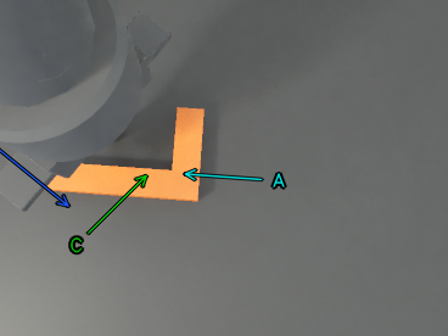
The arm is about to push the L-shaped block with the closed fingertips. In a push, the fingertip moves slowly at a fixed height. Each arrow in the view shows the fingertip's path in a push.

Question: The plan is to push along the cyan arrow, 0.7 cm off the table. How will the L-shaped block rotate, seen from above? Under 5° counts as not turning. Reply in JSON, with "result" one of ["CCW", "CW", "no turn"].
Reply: {"result": "no turn"}
